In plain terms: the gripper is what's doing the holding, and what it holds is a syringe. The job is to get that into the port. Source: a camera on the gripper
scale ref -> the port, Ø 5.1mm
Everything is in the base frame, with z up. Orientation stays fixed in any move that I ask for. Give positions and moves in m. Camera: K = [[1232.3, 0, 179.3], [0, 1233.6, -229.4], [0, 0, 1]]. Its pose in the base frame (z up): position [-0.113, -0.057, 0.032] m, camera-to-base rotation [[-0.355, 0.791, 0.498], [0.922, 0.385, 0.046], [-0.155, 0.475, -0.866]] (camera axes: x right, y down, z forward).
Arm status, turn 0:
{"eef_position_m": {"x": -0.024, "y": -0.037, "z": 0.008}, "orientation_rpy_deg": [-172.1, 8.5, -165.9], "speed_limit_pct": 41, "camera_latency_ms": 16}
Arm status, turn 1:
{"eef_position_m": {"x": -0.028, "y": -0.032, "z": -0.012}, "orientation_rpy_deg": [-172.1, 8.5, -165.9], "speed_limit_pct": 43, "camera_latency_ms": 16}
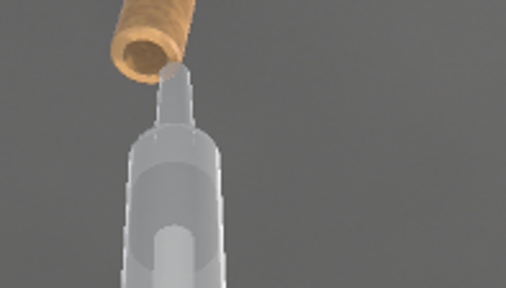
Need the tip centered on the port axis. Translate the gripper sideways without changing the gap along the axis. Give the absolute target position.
{"x": -0.028, "y": -0.036, "z": -0.012}

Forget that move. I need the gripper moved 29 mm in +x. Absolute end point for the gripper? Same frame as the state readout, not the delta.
{"x": 0.001, "y": -0.032, "z": -0.012}
